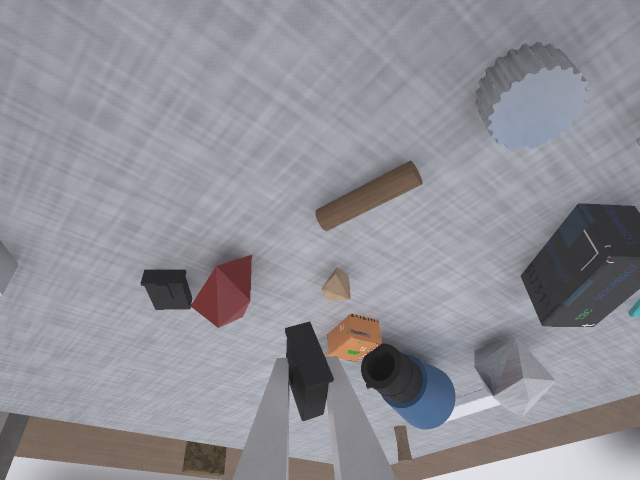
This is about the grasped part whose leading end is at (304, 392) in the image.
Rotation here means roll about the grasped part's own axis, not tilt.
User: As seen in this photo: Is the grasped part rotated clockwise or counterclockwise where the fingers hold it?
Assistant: counterclockwise
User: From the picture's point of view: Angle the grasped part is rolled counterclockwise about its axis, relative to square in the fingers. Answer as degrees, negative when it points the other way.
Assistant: 17
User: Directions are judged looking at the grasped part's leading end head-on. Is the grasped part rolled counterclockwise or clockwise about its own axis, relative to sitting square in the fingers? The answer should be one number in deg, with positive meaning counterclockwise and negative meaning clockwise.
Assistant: -17
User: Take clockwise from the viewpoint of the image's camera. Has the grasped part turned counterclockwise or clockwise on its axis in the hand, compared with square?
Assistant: counterclockwise
